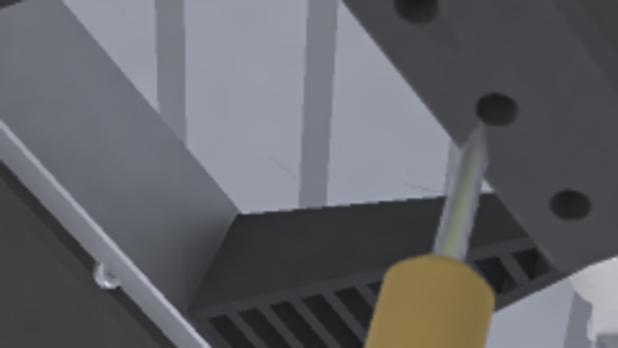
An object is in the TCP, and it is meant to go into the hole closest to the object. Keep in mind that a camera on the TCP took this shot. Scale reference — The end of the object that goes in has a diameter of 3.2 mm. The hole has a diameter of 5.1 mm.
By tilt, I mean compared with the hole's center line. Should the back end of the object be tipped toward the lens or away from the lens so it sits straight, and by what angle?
Toward the lens, 8°
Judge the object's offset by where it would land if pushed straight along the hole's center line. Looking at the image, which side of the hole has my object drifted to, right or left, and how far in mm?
Left, 1.4 mm
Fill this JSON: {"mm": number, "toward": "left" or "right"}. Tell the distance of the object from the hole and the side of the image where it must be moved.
{"mm": 1.4, "toward": "right"}
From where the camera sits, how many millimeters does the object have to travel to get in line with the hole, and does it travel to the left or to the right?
1.4 mm, to the right
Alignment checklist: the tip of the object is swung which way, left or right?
right
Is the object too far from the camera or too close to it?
Too close to the camera, by 3.1 mm.
